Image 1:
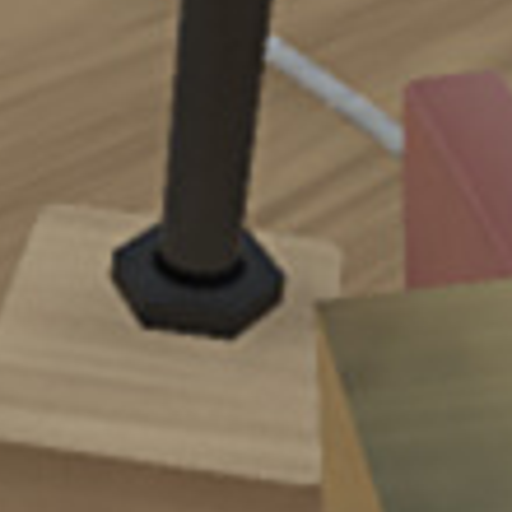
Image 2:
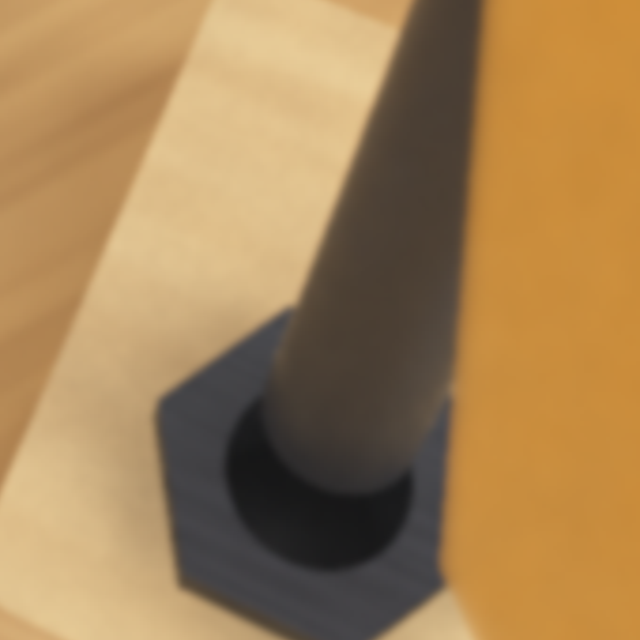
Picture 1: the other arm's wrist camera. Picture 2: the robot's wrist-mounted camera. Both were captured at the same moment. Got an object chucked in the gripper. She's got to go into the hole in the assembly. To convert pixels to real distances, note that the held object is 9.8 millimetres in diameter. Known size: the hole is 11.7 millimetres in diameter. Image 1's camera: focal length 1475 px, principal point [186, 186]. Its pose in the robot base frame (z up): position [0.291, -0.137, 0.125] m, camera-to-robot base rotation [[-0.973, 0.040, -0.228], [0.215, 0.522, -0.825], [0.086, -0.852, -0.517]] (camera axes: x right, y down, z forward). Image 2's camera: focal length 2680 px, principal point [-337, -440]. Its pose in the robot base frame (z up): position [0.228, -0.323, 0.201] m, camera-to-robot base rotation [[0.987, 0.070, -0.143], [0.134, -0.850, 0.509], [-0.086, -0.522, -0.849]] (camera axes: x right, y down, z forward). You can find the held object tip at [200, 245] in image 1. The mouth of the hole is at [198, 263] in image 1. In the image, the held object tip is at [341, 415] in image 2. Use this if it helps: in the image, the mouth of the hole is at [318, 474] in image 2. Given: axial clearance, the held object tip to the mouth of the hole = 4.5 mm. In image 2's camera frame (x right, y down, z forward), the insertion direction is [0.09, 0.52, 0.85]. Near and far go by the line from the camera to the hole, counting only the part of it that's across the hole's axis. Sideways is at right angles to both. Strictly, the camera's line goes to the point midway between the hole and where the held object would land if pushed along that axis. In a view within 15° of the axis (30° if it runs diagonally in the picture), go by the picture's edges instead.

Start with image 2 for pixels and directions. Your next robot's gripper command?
Tilt the object's rear end 7° nearer to the camera, pivoting on its leading end. Shift the object 2.8 mm nearer to the camera. Then slide it straight in.
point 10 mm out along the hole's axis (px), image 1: [206, 193]
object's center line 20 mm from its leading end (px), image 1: [214, 108]
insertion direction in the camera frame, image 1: [-0.09, 0.85, 0.52]
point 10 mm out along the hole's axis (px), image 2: [338, 435]
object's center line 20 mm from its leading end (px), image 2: [400, 284]
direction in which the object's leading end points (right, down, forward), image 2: [0.03, 0.62, 0.79]
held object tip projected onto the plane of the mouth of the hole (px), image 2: [332, 432]
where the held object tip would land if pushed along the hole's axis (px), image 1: [197, 275]
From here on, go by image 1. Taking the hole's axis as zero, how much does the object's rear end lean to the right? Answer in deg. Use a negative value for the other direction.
0
